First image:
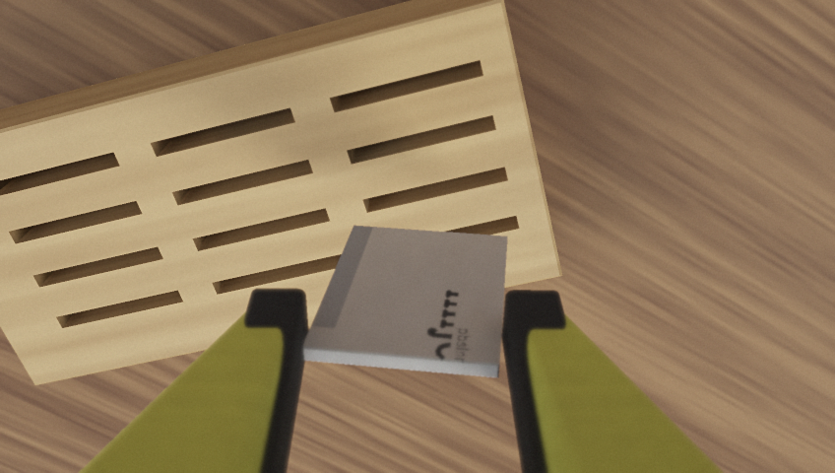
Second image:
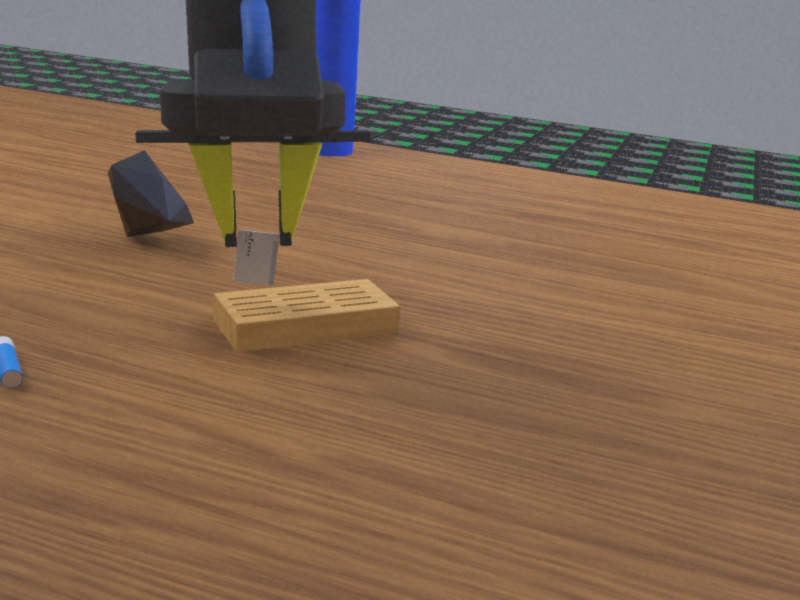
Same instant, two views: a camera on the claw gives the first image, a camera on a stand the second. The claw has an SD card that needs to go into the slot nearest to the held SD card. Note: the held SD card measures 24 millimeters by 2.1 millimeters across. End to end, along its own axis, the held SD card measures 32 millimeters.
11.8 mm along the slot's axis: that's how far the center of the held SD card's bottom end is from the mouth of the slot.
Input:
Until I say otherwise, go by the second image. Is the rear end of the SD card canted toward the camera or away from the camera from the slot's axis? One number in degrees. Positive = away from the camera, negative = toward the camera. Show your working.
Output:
Leading end at (253, 283)
30 mm back along its center line: (258, 235)
If it were straight, that would be at (254, 235)
The difference has a component of 0.4 px away from the camera
At about 0.52 px/mm, that's 0.4 / 0.52 = 0.8 mm
Its rear end leans asin(0.8 / 30) = 2° that way, so its leading end points toward the camera
Final answer: 2

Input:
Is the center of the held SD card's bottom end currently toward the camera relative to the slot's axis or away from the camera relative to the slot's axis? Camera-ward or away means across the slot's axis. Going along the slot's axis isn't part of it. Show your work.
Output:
The second image: leading end at (253, 283), slot at (252, 302)
The first image: leading end at (430, 236), slot at (434, 190)
Let g be the gap along the axis, d the offset away from the second image's camera, and s the offset to the right in the second image
s ≈ 0.4 mm
In the second image it looks 11.9 mm out along the axis: 0.93 g + 0.37 d = 11.9
In the first image it looks 7.1 mm out along the axis: 0.41 g + 0.91 d - 0.02 s = 7.1
Solving: g = 11.8 mm, d = 2.5 mm
Final answer: Away

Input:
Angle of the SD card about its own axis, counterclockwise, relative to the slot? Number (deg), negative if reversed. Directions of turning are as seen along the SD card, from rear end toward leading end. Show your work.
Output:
Across its leading end, its midline runs from (232, 281) to (273, 285)
Matched to the slot, that would run from (233, 282) to (272, 283)
So it's rolled about 16° clockwise
Final answer: -16

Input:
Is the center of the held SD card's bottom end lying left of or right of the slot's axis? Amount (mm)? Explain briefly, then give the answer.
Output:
Leading end at (253, 283), slot at (252, 302)
Gap along the axis ≈ 11.8 mm
Pushed straight in, it lands at (252, 301)
Its miss has a component of 0.7 px right
Scale that way ≈ 1.68 px/mm
Offset = 0.7 / 1.68 = 0.4 mm
Final answer: Right, 0.4 mm

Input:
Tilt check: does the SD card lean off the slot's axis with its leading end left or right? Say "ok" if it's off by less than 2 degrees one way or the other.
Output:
Left

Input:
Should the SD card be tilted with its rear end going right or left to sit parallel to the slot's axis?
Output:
Left
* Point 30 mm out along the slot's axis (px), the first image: (431, 282)
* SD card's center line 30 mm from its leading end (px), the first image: (401, 352)
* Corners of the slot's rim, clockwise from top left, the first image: (362, 199), (504, 166), (508, 180), (367, 212)
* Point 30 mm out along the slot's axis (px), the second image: (253, 255)
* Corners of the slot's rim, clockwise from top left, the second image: (231, 304), (271, 300), (272, 301), (232, 305)
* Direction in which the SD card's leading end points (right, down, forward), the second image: [-0.17, 0.93, 0.33]
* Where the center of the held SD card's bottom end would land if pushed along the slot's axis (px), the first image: (431, 203)
